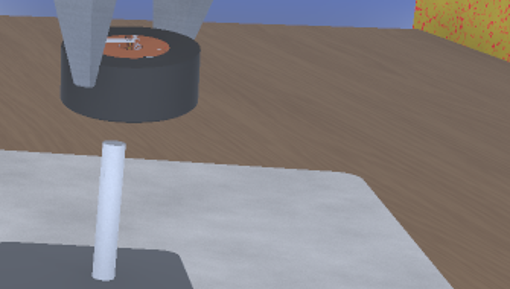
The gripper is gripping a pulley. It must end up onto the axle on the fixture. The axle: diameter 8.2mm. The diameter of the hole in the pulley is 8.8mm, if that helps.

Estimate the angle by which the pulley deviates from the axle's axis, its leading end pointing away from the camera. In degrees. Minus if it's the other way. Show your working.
If it were straight, the pulley would be seen about 79° from end-on
It's seen about 71° from end-on
Its back end leans 79 - 71 = 8° towards the camera, so its leading end points away from the camera
Final answer: 8
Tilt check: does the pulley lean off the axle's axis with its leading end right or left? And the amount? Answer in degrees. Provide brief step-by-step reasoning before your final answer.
Leading end at (129, 100)
20 mm back along its center line: (130, 46)
If it were straight, that would be at (133, 44)
The difference has a component of 2.8 px left
At about 2.83 px/mm, that's 2.8 / 2.83 = 1.0 mm
Its back end leans asin(1.0 / 20) = 3° that way, so its leading end points right
Final answer: right, 3°
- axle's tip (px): (114, 143)
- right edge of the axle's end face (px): (125, 144)
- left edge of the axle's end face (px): (102, 142)
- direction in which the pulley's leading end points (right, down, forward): [-0.01, 0.93, 0.37]
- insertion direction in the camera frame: [-0.07, 0.97, 0.24]
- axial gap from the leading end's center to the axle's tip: 15.6 mm
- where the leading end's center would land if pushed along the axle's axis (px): (125, 142)
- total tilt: 9°
